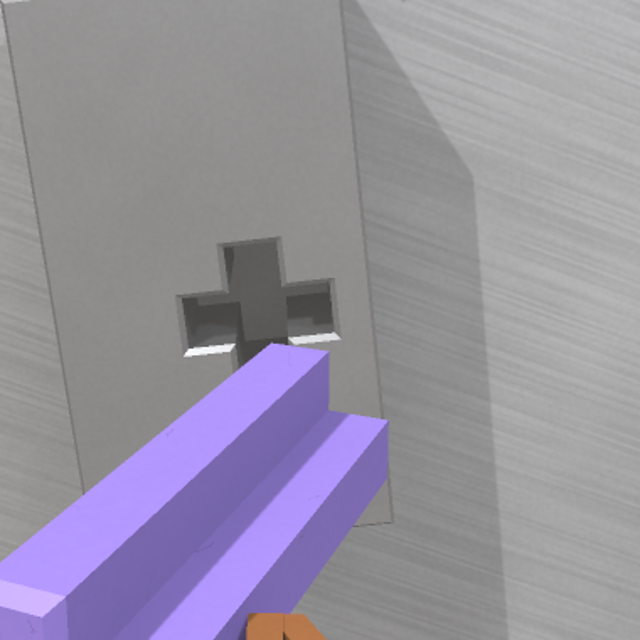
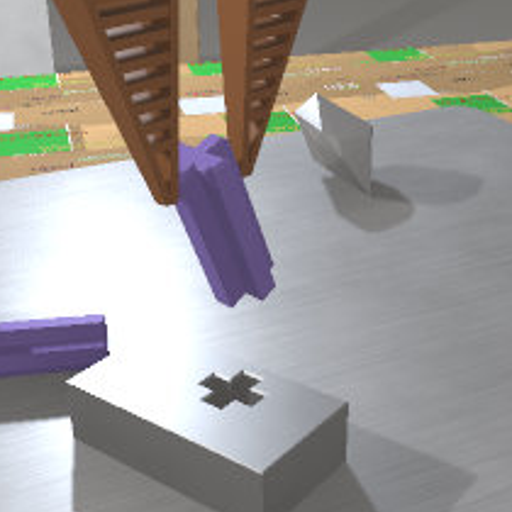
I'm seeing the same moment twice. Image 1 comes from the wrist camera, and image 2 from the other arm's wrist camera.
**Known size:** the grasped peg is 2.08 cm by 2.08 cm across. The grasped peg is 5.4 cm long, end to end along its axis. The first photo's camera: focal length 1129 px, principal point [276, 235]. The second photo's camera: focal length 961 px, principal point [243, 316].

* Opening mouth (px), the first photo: [258, 317]
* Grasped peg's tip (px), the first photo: [304, 429]
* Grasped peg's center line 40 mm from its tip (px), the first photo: [122, 619]
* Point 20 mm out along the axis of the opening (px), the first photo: [256, 364]
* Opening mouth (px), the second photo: [232, 388]
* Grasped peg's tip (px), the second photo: [246, 285]
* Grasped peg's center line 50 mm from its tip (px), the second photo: [198, 165]
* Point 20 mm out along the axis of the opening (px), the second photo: [231, 337]
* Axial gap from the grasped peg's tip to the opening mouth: 37.4 mm
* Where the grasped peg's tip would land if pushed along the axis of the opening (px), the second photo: [248, 383]
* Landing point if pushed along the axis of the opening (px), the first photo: [297, 328]
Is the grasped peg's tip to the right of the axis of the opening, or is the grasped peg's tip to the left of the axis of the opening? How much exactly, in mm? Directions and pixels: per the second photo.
Right, 5.2 mm
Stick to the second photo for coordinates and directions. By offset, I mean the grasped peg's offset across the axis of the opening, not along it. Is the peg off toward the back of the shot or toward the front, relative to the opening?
Toward the back
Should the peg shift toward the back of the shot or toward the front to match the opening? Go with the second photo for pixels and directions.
Toward the front
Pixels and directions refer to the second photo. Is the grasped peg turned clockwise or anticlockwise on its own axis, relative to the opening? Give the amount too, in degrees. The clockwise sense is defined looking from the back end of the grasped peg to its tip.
Clockwise, 7 deg
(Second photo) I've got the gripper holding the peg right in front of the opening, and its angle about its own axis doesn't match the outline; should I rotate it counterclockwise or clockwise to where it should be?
Rotate it 7° counterclockwise.
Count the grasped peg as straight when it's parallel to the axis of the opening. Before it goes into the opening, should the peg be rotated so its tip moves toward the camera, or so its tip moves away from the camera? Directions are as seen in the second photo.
It should be rotated so its tip moves toward the camera.
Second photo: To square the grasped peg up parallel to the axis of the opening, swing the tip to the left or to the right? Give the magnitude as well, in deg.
Left, 15 deg
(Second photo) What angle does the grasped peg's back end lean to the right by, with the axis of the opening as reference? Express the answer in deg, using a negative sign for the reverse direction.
-15
